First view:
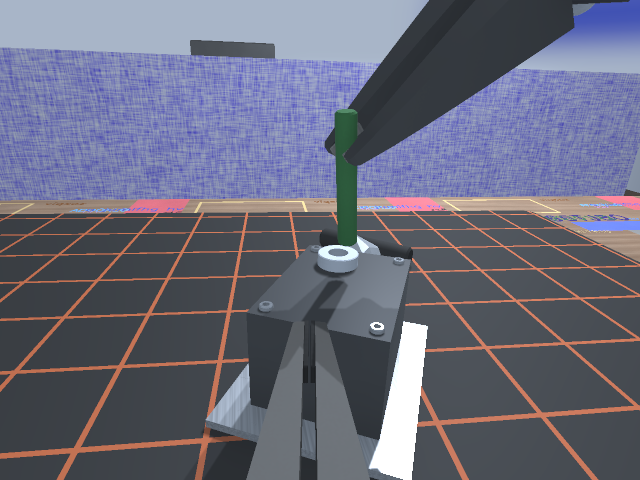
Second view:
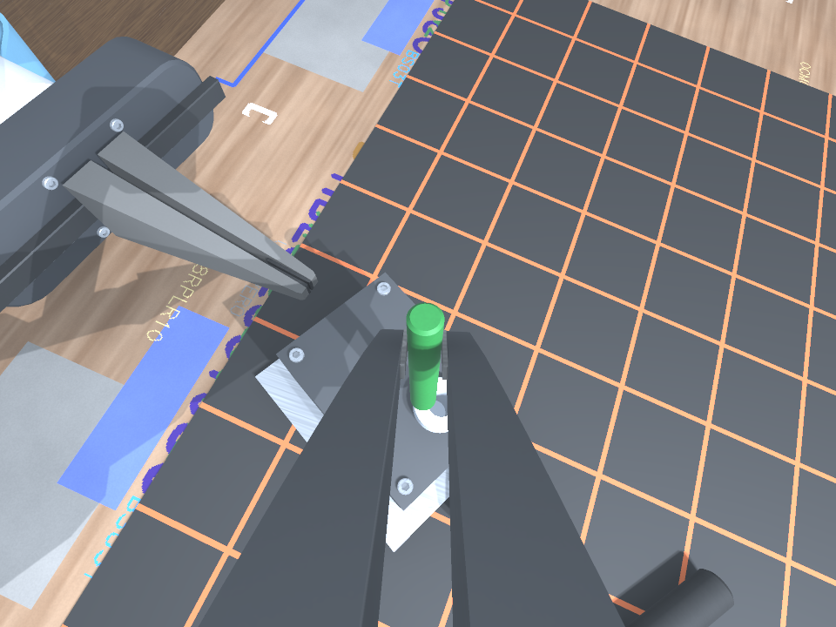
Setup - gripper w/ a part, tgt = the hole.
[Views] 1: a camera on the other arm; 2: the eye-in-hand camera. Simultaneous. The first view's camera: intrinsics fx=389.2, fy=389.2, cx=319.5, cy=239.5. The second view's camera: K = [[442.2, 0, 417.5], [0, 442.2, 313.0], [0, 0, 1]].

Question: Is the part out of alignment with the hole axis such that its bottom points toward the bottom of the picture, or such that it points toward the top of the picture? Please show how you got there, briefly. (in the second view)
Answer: Bottom at (423, 398)
50 mm back along its center line: (424, 333)
If it were straight, that would be at (445, 361)
The difference has a component of 28.9 px toward the top of the picture
At about 4.02 px/mm, that's 28.9 / 4.02 = 7.2 mm
Its upper end leans asin(7.2 / 50) = 8° that way, so its bottom points toward the bottom of the picture
So: down
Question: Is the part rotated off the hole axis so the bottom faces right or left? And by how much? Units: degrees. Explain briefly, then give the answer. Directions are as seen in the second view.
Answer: Bottom at (423, 398)
50 mm back along its center line: (424, 333)
If it were straight, that would be at (445, 361)
The difference has a component of 20.0 px left
At about 4.15 px/mm, that's 20.0 / 4.15 = 4.8 mm
Its upper end leans asin(4.8 / 50) = 6° that way, so its bottom points right
So: 6° right
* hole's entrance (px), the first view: (338, 252)
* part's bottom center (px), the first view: (347, 242)
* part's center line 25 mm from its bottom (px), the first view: (346, 191)
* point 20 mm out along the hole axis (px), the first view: (340, 212)
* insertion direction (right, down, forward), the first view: [-0.03, 0.93, 0.36]
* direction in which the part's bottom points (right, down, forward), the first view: [0.05, 0.86, 0.50]
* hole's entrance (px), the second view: (441, 403)
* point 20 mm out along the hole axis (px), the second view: (450, 392)
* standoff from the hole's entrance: 7.7 mm
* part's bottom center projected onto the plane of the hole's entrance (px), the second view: (420, 402)
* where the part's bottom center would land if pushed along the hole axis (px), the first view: (346, 258)
